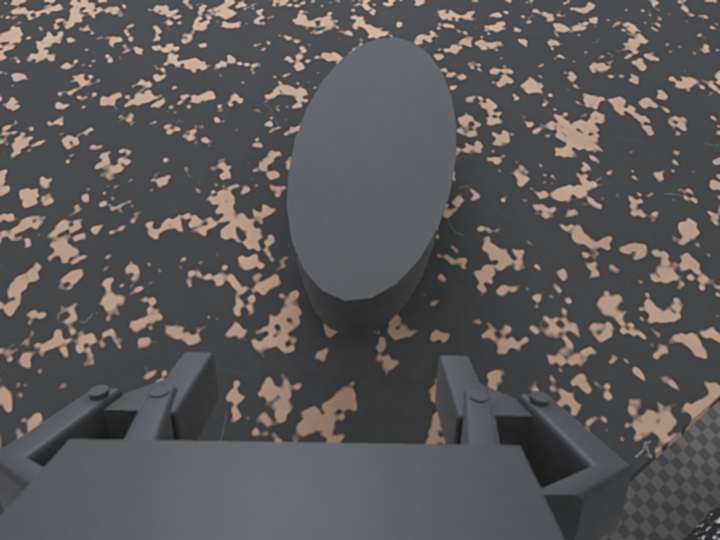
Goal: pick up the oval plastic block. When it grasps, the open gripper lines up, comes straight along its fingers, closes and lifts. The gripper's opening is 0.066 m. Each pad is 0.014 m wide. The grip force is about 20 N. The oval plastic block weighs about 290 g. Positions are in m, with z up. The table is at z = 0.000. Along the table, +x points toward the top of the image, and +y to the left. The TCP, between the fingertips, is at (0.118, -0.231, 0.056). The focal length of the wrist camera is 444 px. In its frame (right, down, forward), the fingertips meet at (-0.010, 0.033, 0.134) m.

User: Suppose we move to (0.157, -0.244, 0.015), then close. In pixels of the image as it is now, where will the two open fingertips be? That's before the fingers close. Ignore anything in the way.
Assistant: (287, 303) and (444, 305)

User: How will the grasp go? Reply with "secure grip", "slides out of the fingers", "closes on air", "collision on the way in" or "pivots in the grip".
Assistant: slides out of the fingers
